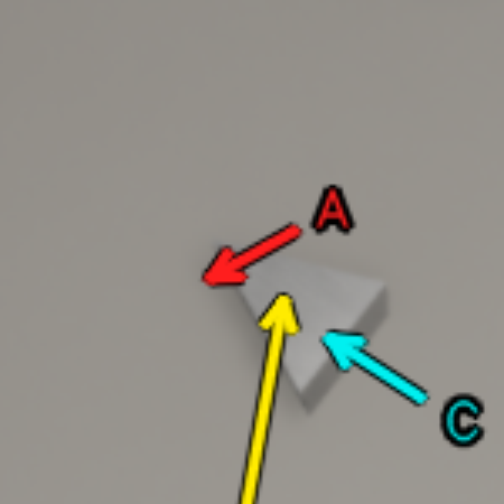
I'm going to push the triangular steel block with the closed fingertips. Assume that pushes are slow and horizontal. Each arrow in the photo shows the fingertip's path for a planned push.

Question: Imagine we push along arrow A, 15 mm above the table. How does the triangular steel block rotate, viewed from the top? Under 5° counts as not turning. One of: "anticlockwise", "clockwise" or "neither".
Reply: anticlockwise
